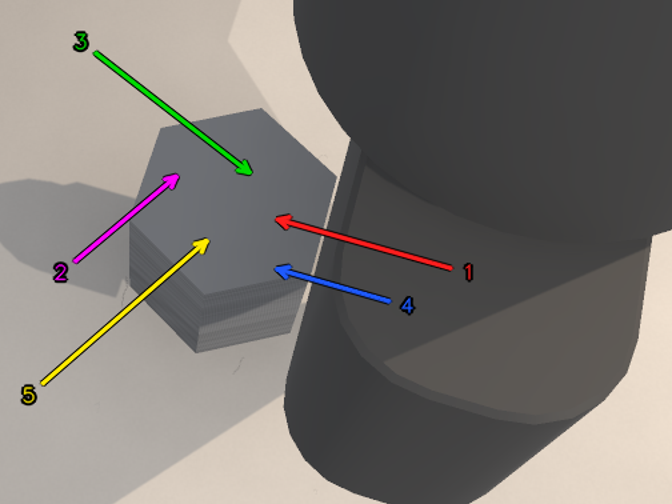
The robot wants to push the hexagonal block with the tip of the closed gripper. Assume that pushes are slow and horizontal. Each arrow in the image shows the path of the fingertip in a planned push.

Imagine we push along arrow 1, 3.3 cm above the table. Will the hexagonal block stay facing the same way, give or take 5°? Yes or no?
Yes
